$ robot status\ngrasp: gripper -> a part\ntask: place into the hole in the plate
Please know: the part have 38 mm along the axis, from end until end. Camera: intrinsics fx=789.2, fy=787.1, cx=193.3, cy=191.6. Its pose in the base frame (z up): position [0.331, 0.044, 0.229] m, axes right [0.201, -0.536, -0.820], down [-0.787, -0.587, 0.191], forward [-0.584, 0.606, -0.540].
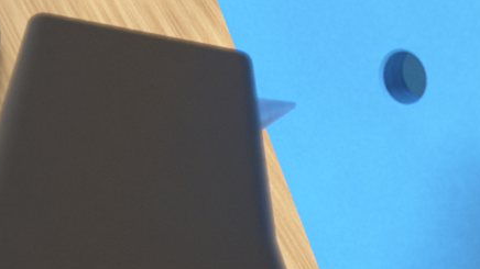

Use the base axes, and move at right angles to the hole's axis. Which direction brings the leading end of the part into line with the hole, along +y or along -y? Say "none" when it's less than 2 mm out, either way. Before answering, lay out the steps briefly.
Move toward the bottom of the picture ≈ 0.8 mm, along [-0.73, -0.67, -0.08]
Move to the far side ≈ 2.3 mm, along [-0.68, 0.74, 0.01]
y: 0.8 × -0.67 + 2.3 × 0.74 = 1.2 mm
Answer: none
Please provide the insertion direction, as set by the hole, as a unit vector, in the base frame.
[0.05, 0.07, -1.00]
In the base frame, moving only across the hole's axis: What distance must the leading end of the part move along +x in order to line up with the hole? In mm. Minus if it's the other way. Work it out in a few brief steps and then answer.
Move toward the bottom of the picture ≈ 0.8 mm, along [-0.73, -0.67, -0.08]
Move to the far side ≈ 2.3 mm, along [-0.68, 0.74, 0.01]
x: 0.8 × -0.73 + 2.3 × -0.68 = -2.1 mm
Answer: -2.1
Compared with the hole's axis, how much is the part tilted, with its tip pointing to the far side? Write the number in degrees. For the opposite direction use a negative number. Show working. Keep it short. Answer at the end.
If it were straight, the part would be seen about 48° from end-on
It's seen about 50° from end-on
Its back end leans 50 - 48 = 2° to the far side, so its tip points to the near side
Answer: -2
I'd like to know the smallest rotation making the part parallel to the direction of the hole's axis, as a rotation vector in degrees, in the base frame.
[2, 0, 0]
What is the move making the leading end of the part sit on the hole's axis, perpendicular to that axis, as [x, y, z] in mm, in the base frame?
[-2.1, 1.2, 0.0]
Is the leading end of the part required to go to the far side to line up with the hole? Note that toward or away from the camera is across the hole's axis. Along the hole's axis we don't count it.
yes
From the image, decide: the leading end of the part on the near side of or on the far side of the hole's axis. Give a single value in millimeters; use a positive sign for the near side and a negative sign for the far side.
+2.3
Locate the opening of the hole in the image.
(402, 78)
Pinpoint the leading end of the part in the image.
(294, 104)
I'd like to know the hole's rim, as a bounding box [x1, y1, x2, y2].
[381, 51, 424, 105]
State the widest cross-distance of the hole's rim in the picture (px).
54
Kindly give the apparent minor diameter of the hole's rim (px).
43
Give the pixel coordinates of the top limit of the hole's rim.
(395, 52)
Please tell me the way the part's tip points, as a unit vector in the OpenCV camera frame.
[0.81, -0.24, 0.53]
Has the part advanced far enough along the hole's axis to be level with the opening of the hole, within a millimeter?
no
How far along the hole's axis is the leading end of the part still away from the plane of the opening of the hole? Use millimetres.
23.8 mm
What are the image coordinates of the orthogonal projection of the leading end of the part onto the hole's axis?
(284, 113)
